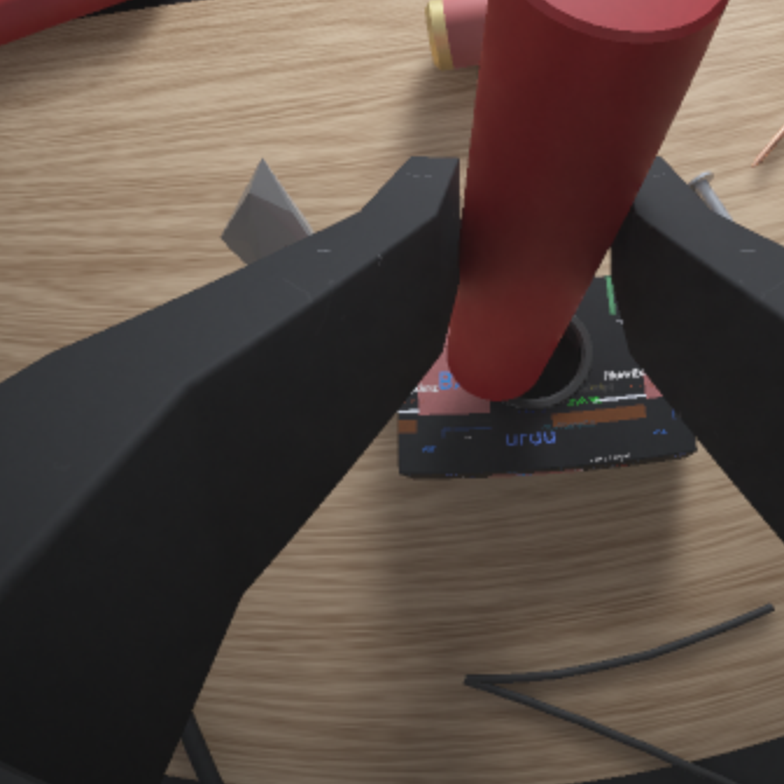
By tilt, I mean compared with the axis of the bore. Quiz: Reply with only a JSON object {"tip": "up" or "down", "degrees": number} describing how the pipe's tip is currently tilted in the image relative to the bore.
{"tip": "down", "degrees": 4}
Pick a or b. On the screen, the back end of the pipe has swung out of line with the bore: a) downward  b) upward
b
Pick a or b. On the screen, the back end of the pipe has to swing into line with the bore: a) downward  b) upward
a
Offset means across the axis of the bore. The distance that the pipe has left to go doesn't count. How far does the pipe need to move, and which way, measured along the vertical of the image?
2.0 mm toward the top
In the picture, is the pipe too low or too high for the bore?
It's too low in the picture.
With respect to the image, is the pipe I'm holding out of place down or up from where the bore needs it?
down
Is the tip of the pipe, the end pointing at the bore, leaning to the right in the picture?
No
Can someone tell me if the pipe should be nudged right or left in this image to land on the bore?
It should be nudged right.
